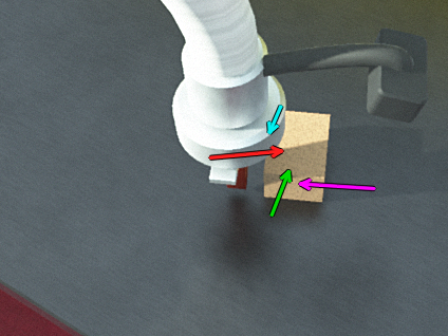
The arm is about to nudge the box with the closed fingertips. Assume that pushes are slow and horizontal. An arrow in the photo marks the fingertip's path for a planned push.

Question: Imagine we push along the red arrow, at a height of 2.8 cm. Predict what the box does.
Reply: It slides along with almost no turn.
